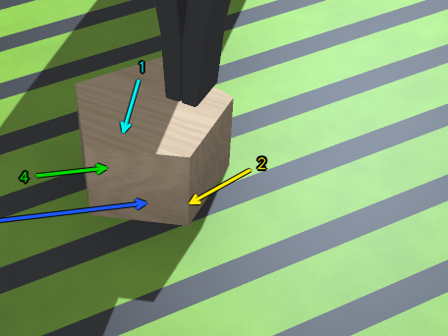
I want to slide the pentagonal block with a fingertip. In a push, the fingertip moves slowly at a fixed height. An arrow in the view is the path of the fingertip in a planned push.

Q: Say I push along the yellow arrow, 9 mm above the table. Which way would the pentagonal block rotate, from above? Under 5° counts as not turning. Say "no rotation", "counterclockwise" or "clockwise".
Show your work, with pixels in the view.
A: The push goes from (249, 170) to (190, 202).
In the view, it goes mostly left.
The center of mass is at (149, 141). Projected to the push's height, it's at (150, 160).
The push's line passes below the center of mass.
Pushing left, below the center of mass, turns it clockwise.
Answer: clockwise
